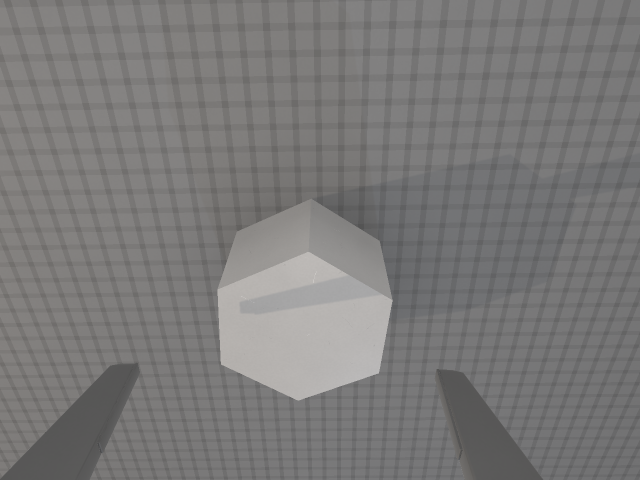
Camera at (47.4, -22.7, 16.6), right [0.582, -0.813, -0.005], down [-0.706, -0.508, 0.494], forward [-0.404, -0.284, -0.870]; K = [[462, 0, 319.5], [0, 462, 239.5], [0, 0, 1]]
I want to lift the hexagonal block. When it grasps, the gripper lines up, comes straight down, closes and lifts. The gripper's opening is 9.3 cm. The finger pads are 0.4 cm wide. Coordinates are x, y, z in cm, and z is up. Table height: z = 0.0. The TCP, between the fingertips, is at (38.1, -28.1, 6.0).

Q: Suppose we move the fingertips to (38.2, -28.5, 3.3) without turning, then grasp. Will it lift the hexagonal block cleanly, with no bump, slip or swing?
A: Yes

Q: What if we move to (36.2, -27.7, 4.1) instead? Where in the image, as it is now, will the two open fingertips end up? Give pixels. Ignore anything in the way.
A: (124, 355) and (381, 360)

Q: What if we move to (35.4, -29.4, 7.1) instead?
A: (129, 459) and (417, 464)

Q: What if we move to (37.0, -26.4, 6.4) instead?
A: (69, 376) and (375, 382)

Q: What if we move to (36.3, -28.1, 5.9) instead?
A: (117, 398) and (399, 403)
